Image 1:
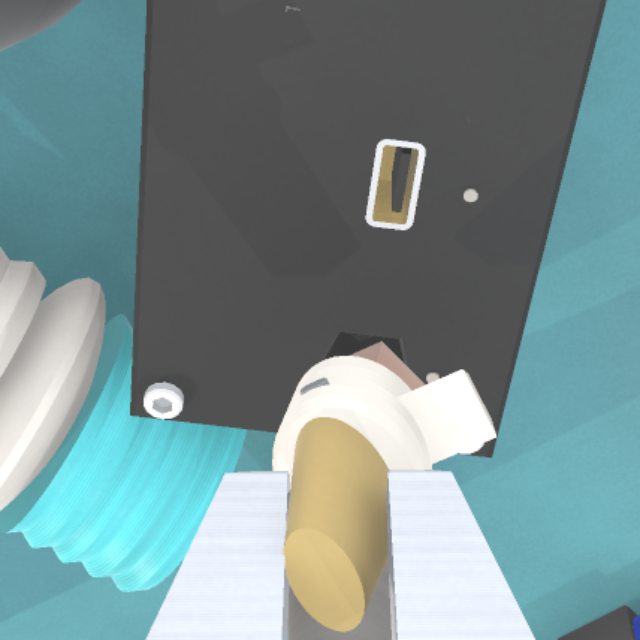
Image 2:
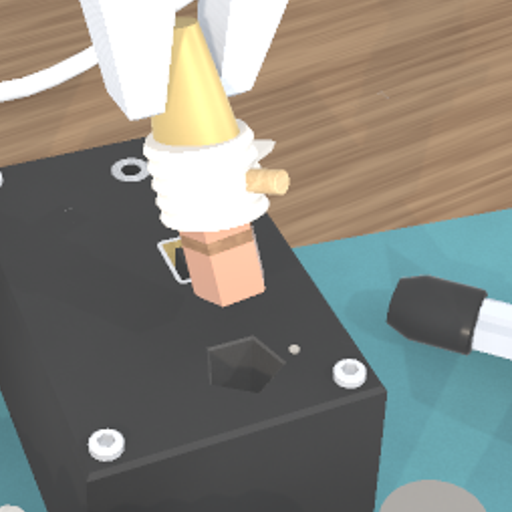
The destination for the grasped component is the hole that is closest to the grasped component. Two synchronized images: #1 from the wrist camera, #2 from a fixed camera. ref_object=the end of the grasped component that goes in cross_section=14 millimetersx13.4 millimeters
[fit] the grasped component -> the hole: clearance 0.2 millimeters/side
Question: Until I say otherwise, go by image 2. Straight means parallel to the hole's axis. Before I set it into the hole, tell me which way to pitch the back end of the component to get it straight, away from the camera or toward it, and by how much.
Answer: Toward the camera by 14°
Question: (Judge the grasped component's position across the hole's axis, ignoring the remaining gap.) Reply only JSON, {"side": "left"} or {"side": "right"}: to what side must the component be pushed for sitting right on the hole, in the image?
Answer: {"side": "right"}
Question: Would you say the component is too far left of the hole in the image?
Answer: Yes
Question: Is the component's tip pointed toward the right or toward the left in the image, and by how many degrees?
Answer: Toward the right, 14°
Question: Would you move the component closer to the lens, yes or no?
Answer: Yes
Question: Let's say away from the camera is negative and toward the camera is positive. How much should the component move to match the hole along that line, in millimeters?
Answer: +7.0 mm
